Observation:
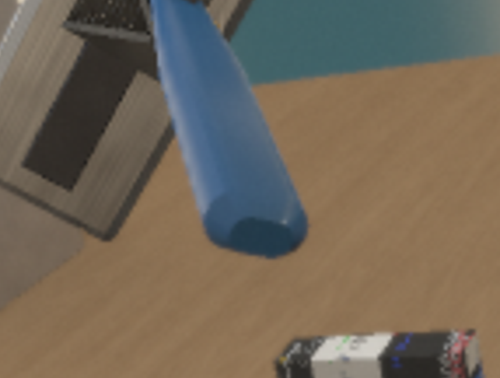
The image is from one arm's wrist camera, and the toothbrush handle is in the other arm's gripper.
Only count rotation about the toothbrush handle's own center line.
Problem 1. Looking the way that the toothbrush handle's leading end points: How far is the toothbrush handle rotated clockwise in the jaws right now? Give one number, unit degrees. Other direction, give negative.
15
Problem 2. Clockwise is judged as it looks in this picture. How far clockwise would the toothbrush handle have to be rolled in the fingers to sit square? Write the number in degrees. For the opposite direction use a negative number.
15
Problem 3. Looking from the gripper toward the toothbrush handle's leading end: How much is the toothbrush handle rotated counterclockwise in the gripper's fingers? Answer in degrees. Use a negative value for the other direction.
-15
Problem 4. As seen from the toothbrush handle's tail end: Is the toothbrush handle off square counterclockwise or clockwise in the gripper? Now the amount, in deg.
15° clockwise
